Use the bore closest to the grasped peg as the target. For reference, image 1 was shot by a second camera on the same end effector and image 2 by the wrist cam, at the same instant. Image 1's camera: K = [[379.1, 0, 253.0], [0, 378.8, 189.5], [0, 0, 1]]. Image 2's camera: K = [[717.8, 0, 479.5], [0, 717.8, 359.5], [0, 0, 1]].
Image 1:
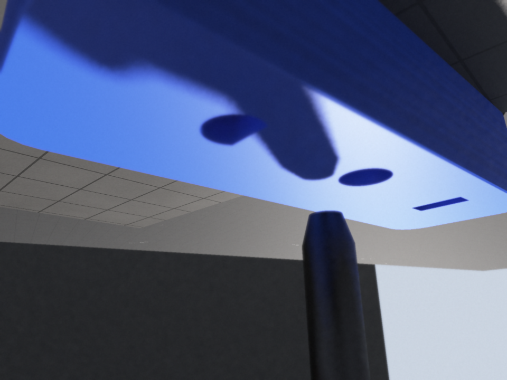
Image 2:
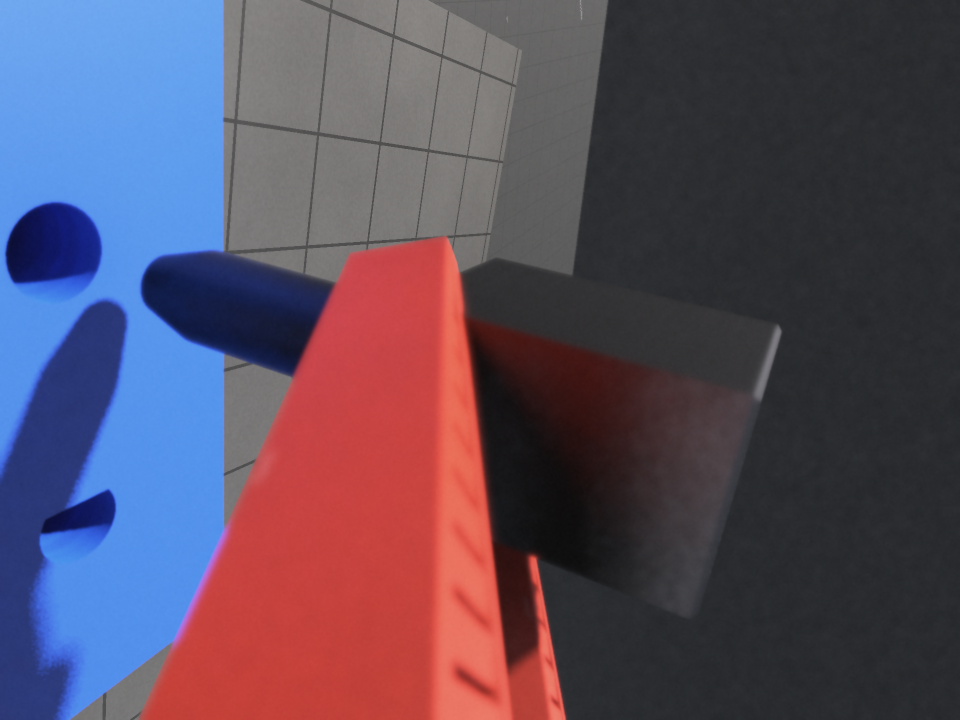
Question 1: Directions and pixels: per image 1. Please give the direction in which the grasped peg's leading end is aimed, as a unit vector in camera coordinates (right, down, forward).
[-0.03, -0.95, 0.31]
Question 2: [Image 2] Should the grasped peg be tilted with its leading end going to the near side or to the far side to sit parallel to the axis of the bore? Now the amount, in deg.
0°
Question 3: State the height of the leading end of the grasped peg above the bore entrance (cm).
0.7 cm
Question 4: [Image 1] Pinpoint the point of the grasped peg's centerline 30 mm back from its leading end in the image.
[338, 363]
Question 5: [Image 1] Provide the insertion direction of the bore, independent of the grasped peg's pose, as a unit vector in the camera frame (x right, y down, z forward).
[-0.03, -0.95, 0.31]
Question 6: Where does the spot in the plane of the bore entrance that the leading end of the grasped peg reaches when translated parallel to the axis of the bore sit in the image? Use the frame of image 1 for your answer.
[322, 185]
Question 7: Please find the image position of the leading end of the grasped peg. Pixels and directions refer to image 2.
[165, 284]
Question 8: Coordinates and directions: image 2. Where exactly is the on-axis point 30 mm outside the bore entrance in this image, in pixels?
[266, 318]
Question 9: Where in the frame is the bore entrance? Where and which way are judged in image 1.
[365, 177]
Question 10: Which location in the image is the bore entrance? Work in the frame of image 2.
[56, 253]
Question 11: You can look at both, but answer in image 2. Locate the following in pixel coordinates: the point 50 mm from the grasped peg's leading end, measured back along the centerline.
[549, 402]
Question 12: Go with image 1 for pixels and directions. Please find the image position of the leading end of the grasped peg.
[325, 214]
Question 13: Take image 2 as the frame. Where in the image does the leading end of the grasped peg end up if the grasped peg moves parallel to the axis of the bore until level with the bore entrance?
[124, 271]
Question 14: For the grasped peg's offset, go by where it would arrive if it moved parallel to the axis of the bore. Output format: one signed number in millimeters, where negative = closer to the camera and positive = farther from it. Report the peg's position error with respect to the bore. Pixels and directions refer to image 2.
9
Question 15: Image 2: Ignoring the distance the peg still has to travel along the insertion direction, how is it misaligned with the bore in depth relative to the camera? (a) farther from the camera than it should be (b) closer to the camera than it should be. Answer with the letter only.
a
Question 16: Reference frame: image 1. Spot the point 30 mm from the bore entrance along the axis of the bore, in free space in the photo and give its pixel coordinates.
[383, 324]
